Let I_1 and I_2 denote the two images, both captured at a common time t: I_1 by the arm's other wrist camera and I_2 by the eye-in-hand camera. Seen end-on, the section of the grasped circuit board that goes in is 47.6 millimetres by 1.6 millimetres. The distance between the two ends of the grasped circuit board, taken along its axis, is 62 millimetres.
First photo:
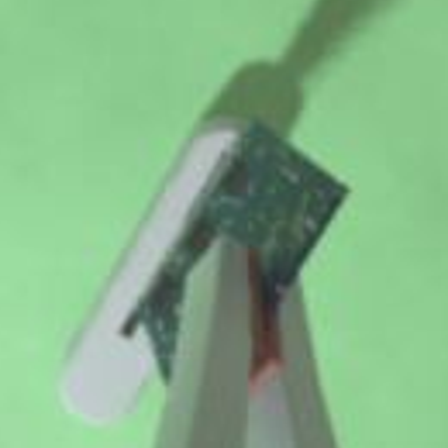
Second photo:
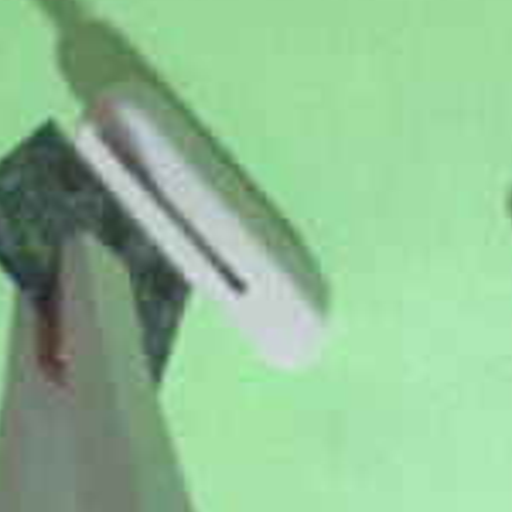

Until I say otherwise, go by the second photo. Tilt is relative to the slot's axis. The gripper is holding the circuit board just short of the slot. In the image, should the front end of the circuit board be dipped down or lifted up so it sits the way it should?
up
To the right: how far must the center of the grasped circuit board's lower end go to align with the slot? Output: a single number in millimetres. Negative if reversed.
9.0
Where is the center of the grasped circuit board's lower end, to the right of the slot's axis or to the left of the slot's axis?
Left
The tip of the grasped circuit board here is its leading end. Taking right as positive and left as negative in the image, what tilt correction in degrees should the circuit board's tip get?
6°
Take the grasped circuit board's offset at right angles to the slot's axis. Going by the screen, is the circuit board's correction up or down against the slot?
The correction is down on the screen.
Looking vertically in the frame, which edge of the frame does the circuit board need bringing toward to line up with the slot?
The bottom edge
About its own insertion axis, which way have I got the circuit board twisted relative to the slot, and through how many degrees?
Clockwise, through 2 degrees.
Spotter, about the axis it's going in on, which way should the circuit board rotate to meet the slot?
Counterclockwise
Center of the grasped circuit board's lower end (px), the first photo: (195, 212)
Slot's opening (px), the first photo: (176, 246)
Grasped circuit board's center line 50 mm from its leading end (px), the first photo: (248, 290)
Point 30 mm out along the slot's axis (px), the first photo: (182, 281)
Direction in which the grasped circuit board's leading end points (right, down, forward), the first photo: [-0.20, -0.19, 0.96]
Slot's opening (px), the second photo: (173, 213)
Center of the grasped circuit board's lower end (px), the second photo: (120, 203)
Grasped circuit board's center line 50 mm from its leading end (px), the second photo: (66, 288)
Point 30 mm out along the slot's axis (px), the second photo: (138, 269)
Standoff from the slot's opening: 12.4 mm
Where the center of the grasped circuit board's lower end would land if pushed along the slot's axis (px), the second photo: (135, 183)
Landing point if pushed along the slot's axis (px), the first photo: (192, 201)
